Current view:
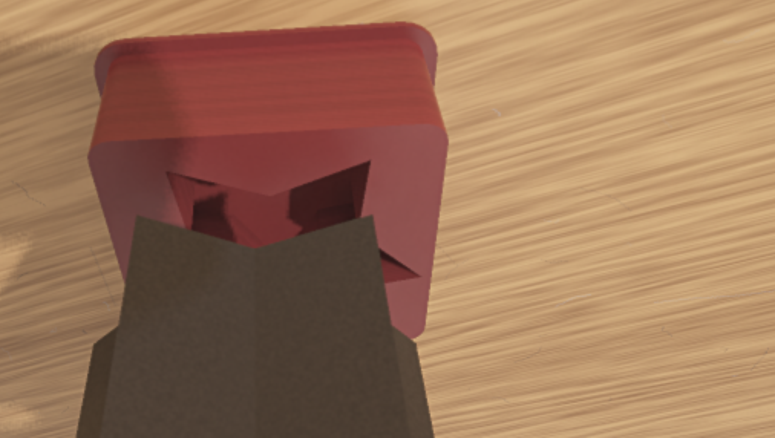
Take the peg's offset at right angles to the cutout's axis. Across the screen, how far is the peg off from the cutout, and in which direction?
2.7 mm to the left
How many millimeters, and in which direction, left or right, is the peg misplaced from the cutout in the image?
2.7 mm, left
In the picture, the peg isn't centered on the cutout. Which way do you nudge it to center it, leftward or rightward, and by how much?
Rightward, 2.7 mm
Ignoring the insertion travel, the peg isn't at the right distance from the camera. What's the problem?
It's too close to the camera.
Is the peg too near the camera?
Yes
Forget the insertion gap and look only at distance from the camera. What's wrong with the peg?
Too close to the camera.
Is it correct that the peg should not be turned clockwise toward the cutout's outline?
Yes
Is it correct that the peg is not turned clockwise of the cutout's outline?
No
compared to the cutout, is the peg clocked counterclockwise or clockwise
clockwise
